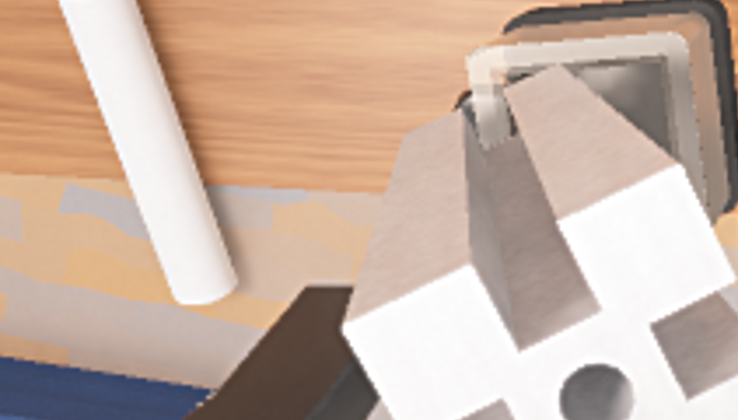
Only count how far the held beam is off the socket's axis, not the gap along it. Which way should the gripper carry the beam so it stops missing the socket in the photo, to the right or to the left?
It should carry it to the right.
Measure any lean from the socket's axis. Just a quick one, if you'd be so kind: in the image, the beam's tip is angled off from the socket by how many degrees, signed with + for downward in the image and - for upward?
+5.1°
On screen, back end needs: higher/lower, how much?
Lower, 5.1°
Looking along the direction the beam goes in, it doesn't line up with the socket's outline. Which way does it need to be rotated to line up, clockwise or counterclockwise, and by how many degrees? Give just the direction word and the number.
clockwise 18.5
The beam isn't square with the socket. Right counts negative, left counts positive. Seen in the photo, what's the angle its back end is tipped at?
-16.6°
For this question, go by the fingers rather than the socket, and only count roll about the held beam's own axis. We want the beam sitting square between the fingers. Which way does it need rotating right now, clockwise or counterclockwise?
It needs rotating clockwise, by 25.9°.
